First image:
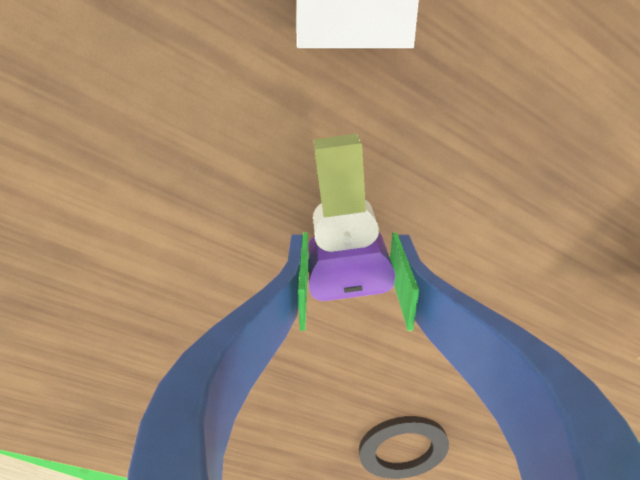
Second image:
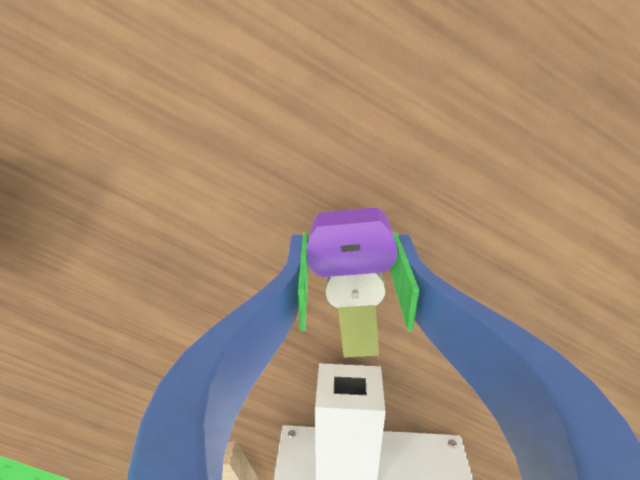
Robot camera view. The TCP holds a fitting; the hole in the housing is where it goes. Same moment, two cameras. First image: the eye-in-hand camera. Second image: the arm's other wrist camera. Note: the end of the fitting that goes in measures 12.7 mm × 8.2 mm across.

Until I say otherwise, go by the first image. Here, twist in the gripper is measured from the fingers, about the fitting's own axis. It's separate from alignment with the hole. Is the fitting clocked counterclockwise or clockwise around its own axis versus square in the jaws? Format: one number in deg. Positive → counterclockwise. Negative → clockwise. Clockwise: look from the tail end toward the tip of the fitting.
-4
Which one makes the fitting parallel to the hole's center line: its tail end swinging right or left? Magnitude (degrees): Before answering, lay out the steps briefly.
Tip at x=336, y=141
50 mm back along its center line: x=350, y=279
If it were straight, that would be at x=333, y=290
The difference has a component of 16.3 px right
At about 2.93 px/mm, that's 16.3 / 2.93 = 5.6 mm
Its tail end leans asin(5.6 / 50) = 6° that way, so its tip points left
=> 6° left
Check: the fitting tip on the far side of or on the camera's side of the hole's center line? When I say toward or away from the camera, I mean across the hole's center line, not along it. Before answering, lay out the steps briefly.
The first image: tip at x=336, y=141, hole at x=349, y=46
The second image: tip at x=361, y=349, hole at x=349, y=385
Let g be the gap along the axis, d the offset away from the first image's camera, and s the offset to the right in the first image
s ≈ -2.8 mm
In the first image it looks 23.1 mm out along the axis: 1.0 g - 0.02 d = 23.1
In the second image it looks 12.8 mm out along the axis: 0.66 g + 0.74 d - 0.13 s = 12.8
Solving: g = 23.0 mm, d = -3.7 mm
=> camera's side
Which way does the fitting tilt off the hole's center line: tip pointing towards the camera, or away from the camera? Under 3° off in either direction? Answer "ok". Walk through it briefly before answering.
Tip at x=336, y=141
50 mm back along its center line: x=350, y=279
If it were straight, that would be at x=333, y=290
The difference has a component of 10.1 px away from the camera
At about 1.69 px/mm, that's 10.1 / 1.69 = 6.0 mm
Its tail end leans asin(6.0 / 50) = 7° that way, so its tip points towards the camera
=> towards
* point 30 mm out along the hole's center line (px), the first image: x=346, y=162
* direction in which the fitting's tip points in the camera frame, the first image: [-0.12, -0.82, -0.57]
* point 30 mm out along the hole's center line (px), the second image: x=353, y=328
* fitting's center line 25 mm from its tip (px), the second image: x=355, y=290
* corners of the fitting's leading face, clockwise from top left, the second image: x=344, y=343, x=376, y=341, x=378, y=355, x=344, y=357
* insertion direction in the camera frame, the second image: [0.00, 0.88, 0.47]
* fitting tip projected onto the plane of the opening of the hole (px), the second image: x=358, y=392
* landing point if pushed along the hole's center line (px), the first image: x=338, y=47
